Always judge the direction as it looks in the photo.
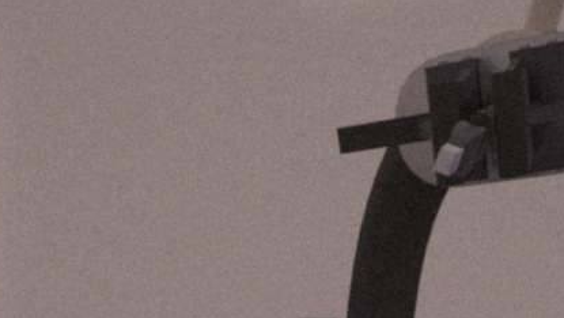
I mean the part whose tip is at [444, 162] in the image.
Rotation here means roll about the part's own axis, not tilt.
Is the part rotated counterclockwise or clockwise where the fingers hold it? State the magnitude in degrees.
27° clockwise
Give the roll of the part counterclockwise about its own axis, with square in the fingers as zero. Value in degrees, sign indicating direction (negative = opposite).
-27
